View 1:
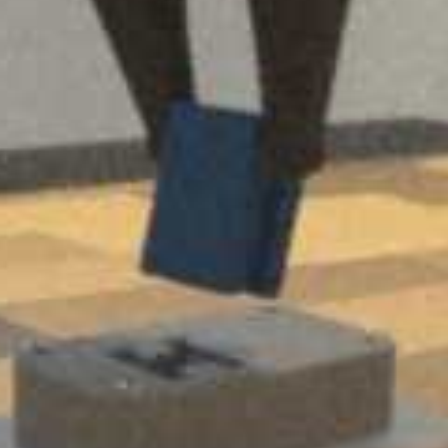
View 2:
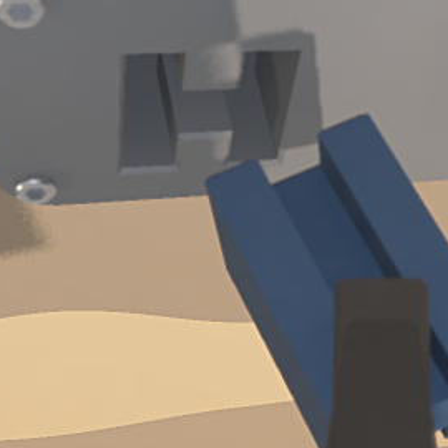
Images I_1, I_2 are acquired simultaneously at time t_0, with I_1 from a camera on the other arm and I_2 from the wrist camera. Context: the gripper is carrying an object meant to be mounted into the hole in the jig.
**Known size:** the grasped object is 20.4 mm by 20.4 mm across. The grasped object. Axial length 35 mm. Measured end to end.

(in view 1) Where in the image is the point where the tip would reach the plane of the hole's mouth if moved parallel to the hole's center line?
(206, 350)
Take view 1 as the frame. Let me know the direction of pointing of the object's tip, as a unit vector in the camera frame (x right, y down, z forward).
[-0.19, 0.98, 0.10]
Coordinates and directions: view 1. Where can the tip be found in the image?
(208, 286)
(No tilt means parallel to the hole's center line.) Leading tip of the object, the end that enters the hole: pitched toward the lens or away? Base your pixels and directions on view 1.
Toward the lens
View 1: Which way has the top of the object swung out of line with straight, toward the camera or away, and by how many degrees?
Away from the camera, 9°
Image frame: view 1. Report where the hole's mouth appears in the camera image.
(180, 357)
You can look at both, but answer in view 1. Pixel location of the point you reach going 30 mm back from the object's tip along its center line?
(239, 136)
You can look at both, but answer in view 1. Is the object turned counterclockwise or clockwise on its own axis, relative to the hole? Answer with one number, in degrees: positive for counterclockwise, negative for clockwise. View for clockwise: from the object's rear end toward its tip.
13
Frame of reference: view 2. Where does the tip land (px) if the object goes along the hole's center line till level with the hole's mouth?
(268, 107)
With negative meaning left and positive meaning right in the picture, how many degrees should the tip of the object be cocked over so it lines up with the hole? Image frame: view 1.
10°
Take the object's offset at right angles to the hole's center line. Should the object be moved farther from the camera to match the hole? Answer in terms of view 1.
No
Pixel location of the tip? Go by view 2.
(290, 190)
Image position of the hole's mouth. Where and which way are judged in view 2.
(208, 115)
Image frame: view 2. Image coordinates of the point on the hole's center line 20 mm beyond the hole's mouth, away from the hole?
(238, 246)
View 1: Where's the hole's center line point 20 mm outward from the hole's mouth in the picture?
(183, 258)
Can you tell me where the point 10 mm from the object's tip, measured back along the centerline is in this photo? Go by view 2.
(326, 254)
